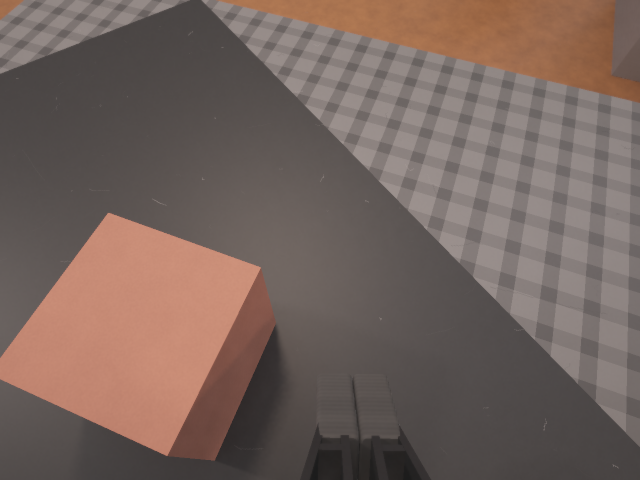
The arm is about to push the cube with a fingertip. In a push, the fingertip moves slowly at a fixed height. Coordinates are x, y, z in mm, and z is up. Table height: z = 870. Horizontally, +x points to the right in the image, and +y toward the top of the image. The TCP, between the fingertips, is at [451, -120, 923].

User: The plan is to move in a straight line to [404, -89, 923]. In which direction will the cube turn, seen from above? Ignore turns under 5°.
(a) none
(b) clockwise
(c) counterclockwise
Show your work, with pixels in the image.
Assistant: The push goes from [351, 395] to [205, 296].
In the image, it goes mostly left.
The center of mass is at [164, 342]. Projected to the push's height, it's at [140, 322].
The push's line passes above the center of mass.
Pushing left, above the center of mass, turns it counterclockwise.
Answer: c

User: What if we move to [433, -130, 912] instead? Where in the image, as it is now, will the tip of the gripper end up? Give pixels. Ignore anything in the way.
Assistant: [291, 438]

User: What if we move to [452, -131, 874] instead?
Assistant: [345, 447]

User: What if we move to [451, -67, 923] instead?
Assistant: [346, 239]

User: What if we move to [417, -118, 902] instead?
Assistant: [247, 400]
